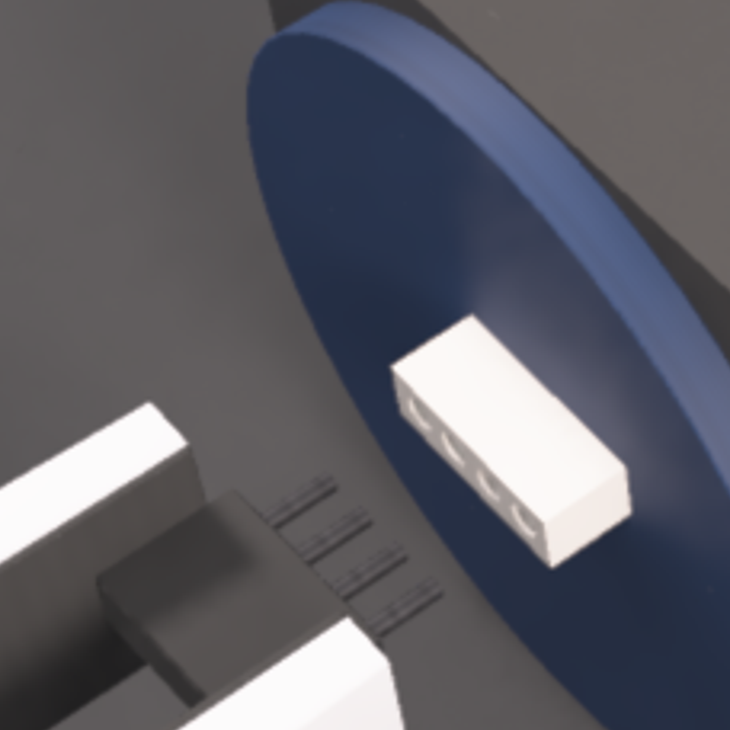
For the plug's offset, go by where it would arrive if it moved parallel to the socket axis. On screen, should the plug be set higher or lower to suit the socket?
higher

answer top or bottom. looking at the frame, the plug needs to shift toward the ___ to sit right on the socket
top

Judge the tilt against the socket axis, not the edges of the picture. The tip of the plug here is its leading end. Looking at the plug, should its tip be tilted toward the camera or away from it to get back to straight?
toward

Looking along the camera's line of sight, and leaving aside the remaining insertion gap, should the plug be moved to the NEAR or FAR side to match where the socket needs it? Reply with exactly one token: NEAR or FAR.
NEAR

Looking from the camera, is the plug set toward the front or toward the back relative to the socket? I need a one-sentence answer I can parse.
It is set toward the back.

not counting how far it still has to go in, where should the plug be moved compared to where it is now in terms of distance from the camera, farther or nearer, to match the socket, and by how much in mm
nearer, 4.4 mm
